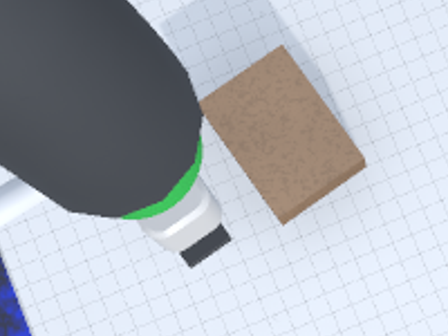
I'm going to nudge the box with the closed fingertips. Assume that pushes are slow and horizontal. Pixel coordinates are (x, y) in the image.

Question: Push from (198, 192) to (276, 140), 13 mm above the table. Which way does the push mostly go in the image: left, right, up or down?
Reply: right

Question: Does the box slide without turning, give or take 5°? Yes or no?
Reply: Yes
